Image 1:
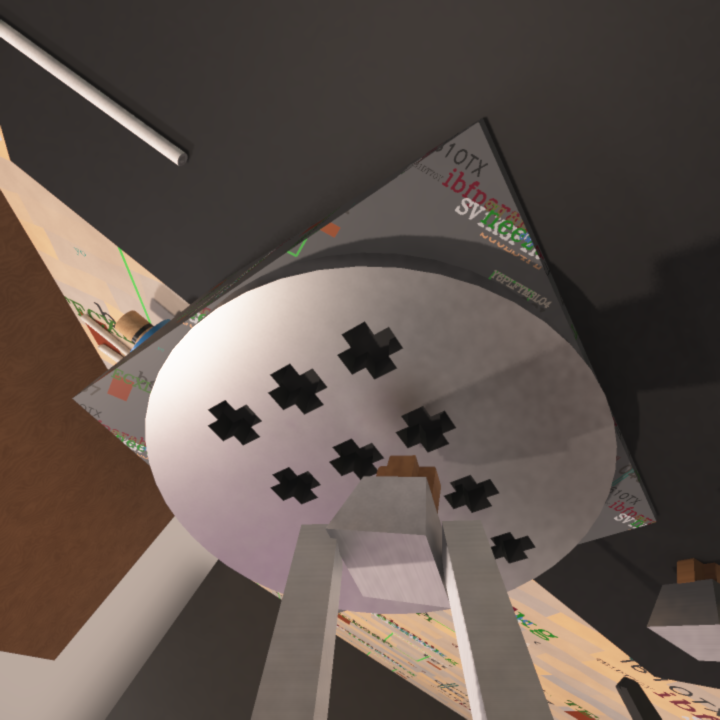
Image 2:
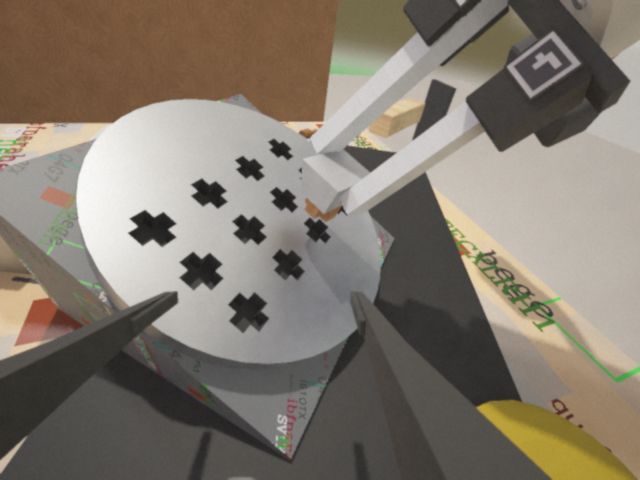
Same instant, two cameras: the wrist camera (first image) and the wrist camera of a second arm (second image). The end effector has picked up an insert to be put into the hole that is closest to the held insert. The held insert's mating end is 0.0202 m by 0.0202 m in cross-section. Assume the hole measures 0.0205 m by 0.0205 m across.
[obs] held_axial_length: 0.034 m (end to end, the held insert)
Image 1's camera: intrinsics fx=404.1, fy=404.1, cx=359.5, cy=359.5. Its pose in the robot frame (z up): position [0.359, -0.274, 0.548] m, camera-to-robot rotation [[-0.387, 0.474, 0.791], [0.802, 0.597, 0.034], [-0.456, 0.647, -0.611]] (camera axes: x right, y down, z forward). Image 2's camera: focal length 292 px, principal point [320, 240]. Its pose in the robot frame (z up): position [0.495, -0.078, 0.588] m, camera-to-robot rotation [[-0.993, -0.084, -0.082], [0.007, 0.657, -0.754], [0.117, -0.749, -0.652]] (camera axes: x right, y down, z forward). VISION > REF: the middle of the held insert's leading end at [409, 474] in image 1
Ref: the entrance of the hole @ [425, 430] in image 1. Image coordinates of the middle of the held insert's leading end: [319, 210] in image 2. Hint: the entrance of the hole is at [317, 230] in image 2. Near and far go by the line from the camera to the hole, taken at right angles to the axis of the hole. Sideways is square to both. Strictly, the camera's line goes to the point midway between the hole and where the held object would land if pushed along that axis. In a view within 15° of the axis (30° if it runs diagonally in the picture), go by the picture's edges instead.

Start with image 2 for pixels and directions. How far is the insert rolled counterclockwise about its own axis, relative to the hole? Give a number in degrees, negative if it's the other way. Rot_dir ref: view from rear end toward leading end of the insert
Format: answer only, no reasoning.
-17
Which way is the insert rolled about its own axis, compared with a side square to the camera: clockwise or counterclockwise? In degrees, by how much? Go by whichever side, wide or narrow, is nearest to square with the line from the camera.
Clockwise, 27°
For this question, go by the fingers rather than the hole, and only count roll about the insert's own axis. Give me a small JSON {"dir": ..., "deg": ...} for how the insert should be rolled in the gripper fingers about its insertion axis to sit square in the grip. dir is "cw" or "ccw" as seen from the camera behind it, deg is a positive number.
{"dir": "cw", "deg": 13}
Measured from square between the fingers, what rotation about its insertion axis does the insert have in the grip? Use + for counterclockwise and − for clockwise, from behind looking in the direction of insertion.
13°
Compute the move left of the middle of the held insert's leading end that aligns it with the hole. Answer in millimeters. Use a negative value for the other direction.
-8.4
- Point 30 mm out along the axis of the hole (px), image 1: [431, 493]
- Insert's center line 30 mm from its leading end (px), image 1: [392, 557]
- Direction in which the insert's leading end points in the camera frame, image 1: [0.26, -0.57, 0.78]
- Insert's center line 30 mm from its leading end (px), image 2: [337, 173]
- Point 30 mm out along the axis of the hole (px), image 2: [342, 205]
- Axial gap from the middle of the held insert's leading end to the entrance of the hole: 16.3 mm
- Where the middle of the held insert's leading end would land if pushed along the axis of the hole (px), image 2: [307, 223]
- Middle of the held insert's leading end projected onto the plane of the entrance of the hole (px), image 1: [408, 442]
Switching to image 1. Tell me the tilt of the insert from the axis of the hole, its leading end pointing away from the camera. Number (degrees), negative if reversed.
-5
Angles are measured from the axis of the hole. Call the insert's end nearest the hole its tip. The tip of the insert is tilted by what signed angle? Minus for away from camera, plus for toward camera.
+5°
